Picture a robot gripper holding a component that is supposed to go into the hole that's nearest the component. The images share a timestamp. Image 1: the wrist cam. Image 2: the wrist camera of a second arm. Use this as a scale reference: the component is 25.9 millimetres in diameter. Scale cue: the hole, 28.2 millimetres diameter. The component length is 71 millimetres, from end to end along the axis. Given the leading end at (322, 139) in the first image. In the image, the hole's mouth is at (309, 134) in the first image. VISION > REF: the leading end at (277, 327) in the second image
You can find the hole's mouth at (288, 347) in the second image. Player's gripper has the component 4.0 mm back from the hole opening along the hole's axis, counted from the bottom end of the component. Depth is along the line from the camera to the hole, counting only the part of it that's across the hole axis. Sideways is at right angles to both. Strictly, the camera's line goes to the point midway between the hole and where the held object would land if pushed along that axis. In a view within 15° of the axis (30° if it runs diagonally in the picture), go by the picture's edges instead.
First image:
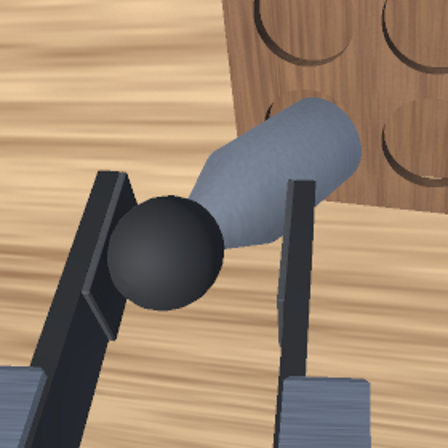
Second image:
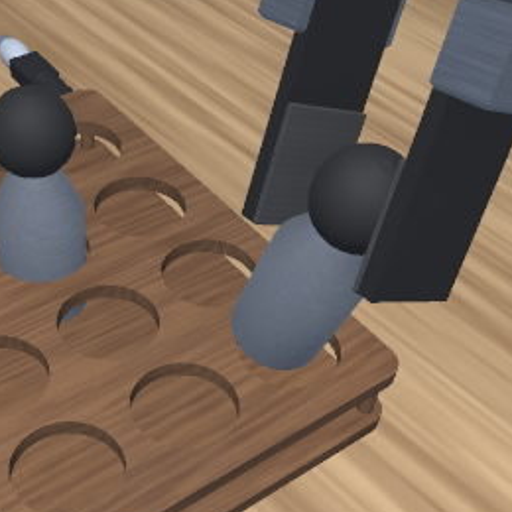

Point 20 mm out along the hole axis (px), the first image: (289, 169)
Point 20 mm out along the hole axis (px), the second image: (300, 294)
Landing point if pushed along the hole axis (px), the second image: (275, 337)
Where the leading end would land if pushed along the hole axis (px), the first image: (326, 133)
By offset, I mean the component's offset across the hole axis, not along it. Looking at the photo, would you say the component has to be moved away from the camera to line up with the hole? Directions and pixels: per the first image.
Yes
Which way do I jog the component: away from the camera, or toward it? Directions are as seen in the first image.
away
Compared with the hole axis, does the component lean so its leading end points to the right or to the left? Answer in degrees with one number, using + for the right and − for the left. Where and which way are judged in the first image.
17
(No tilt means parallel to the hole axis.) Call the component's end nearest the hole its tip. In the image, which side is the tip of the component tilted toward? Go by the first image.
Right
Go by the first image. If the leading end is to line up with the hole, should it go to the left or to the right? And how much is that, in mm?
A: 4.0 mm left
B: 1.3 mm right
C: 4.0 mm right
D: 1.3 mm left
A
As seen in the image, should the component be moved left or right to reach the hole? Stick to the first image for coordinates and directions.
Left
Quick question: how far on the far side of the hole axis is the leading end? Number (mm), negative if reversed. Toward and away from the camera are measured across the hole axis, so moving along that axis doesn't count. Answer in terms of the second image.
2.7
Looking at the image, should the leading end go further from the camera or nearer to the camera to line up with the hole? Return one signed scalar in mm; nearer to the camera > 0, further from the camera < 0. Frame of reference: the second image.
2.7
